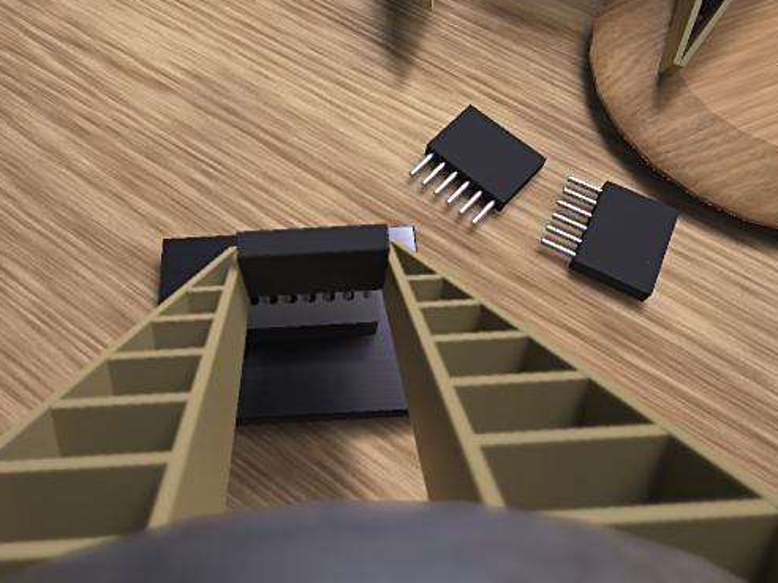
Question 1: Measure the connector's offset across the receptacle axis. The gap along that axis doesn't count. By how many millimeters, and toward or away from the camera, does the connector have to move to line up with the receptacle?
4.4 mm away from the camera.
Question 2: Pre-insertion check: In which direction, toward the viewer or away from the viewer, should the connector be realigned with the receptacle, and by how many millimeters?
Away from the viewer, 4.4 mm
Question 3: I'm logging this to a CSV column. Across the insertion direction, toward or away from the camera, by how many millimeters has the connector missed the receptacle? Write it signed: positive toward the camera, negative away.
4.4
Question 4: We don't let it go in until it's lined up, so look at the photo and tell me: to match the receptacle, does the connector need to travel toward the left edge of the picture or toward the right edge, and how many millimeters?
Toward the left edge, 3.9 mm
